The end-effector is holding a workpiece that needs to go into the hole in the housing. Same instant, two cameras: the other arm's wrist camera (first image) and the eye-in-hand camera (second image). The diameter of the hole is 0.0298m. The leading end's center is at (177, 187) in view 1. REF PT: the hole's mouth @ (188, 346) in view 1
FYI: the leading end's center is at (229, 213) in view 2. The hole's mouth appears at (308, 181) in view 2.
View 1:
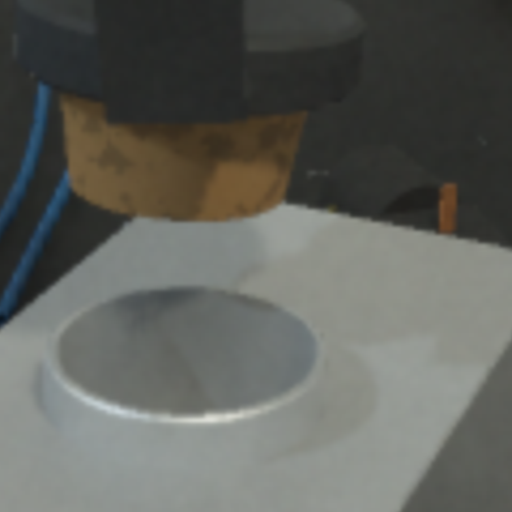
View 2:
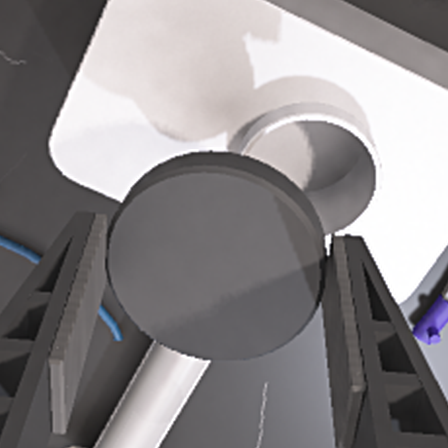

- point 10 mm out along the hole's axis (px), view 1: (190, 268)
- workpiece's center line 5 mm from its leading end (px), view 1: (181, 147)
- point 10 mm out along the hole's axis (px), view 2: (311, 203)
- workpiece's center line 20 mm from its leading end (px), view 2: (214, 262)
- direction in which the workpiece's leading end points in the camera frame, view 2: [0.15, -0.36, 0.92]
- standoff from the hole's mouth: 12 mm
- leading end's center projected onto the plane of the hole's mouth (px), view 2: (231, 185)
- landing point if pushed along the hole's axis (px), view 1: (175, 280)
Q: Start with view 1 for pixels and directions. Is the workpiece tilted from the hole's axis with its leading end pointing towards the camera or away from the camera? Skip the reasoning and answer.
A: towards
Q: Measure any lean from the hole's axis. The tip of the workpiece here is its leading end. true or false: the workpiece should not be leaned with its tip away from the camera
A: false
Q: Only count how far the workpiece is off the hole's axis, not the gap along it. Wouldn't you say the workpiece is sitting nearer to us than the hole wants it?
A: No
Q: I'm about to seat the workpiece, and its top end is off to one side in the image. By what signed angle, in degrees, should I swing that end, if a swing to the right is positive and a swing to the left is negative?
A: -3°
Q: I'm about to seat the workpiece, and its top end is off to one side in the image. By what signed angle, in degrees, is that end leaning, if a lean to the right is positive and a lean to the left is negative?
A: 3°
